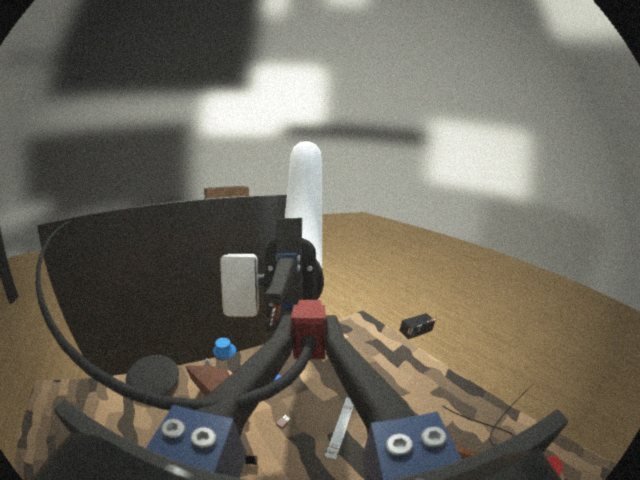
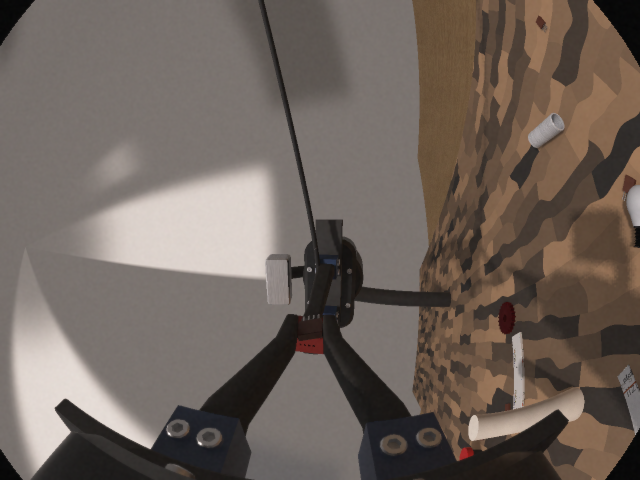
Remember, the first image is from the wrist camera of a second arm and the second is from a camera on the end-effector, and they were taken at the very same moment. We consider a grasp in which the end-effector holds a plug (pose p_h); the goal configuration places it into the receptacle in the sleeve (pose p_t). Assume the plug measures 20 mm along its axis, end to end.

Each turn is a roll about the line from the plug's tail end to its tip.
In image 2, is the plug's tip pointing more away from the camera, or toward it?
away
